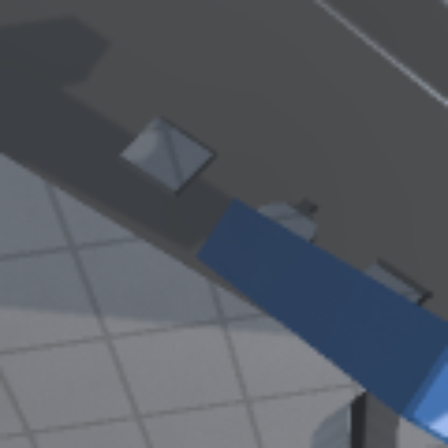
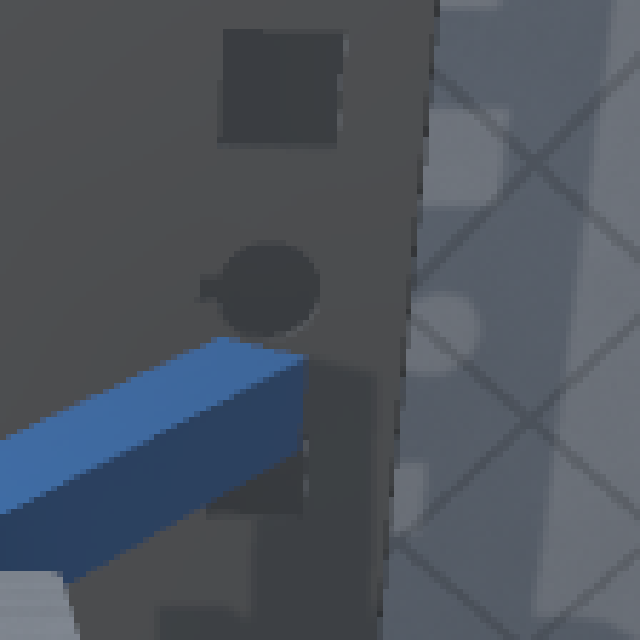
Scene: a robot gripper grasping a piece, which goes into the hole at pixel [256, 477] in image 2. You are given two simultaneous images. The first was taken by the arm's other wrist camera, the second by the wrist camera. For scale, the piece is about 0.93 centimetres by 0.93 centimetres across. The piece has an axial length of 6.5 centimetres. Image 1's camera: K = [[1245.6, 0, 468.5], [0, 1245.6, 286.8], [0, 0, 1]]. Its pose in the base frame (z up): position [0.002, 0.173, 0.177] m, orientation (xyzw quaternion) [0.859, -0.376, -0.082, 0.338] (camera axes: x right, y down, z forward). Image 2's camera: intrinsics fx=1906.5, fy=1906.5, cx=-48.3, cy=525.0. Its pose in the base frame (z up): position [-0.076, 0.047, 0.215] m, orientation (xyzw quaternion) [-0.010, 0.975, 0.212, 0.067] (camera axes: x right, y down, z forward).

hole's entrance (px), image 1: (167, 157)
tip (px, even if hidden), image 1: (241, 244)
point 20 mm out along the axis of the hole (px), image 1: (156, 249)
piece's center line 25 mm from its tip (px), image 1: (308, 289)
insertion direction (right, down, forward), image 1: [-0.11, -0.64, 0.76]
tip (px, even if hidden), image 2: (263, 391)
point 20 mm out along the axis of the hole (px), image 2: (258, 561)
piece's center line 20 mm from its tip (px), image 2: (144, 454)
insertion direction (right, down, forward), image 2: [0.13, -0.41, 0.90]
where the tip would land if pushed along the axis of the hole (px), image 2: (261, 360)
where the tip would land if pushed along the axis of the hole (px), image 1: (242, 205)
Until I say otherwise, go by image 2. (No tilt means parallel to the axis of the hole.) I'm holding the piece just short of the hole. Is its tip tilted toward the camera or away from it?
Away from the camera.
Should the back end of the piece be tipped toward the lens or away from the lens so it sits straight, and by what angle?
Away from the lens, 3°
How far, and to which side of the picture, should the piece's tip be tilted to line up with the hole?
31° to the left
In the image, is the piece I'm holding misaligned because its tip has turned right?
Yes
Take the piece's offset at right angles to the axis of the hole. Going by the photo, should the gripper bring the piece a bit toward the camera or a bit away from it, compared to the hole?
A bit away from the camera, 13 mm.
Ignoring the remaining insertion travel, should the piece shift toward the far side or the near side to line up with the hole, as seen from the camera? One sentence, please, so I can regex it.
It should shift toward the far side.
